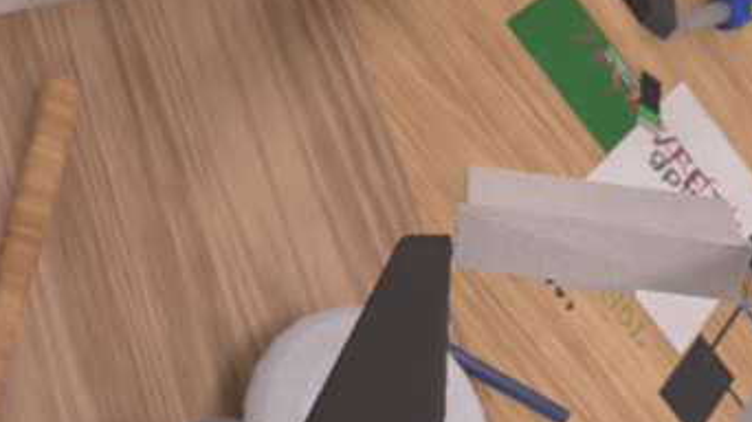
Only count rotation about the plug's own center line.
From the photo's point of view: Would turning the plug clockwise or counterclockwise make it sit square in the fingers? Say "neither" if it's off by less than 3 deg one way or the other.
Counterclockwise
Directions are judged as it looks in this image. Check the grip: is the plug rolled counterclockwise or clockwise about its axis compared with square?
Clockwise
